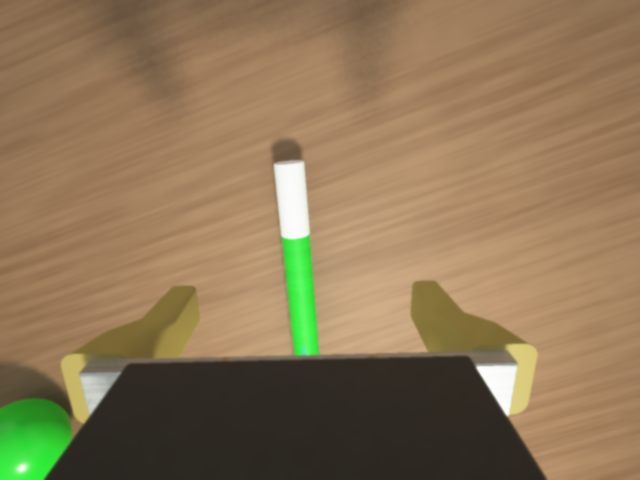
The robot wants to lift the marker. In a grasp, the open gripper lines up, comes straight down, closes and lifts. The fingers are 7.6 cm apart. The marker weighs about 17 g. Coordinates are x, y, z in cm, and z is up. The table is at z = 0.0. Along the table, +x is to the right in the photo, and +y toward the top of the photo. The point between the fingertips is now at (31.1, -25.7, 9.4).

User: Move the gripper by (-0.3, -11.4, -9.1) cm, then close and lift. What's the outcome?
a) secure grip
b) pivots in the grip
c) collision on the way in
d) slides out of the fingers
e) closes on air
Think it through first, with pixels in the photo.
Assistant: Open fingertips: (249, 391) and (362, 388)
Their height above the table: 0.2 cm
Way in: clear.
Between the pads: nothing. They close 0.4 cm to the side of it.
Answer: e

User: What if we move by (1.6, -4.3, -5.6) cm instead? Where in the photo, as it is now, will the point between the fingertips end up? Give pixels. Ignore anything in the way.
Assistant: (337, 325)

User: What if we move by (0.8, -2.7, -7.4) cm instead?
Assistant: (322, 282)
